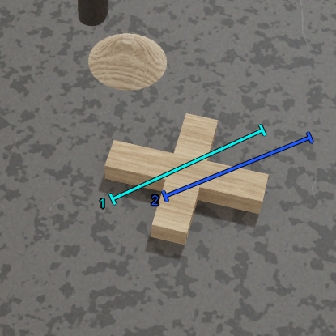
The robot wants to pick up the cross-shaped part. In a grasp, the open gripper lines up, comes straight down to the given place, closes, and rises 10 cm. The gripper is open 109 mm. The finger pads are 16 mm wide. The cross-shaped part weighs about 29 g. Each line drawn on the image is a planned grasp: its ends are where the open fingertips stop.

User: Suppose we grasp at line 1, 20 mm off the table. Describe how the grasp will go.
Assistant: The fingers miss it, and close on air.
